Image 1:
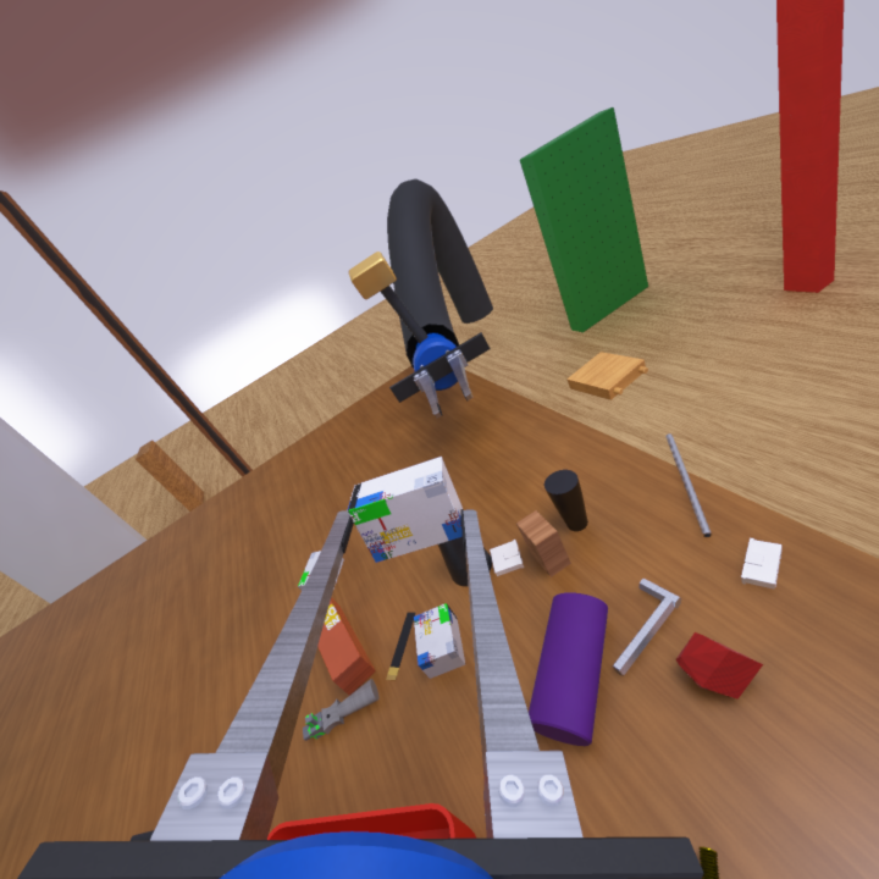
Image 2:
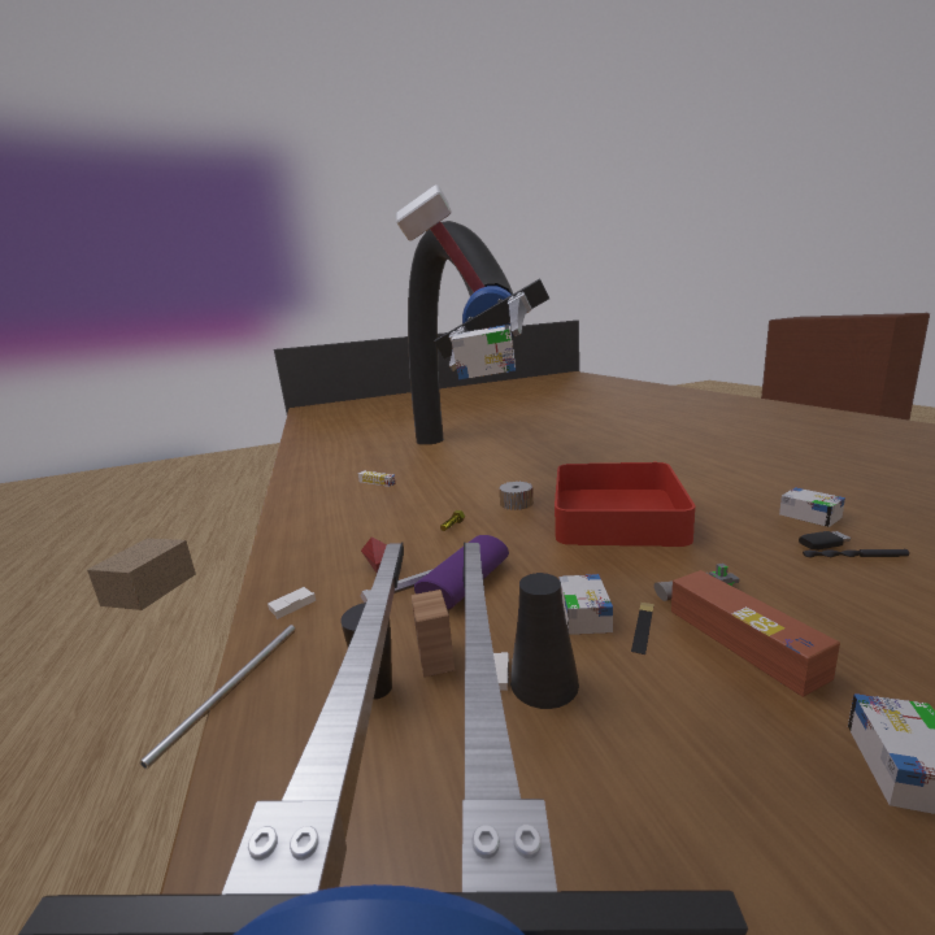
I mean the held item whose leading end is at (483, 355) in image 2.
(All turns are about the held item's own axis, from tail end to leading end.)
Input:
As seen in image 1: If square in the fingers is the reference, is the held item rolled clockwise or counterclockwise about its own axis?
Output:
Counterclockwise
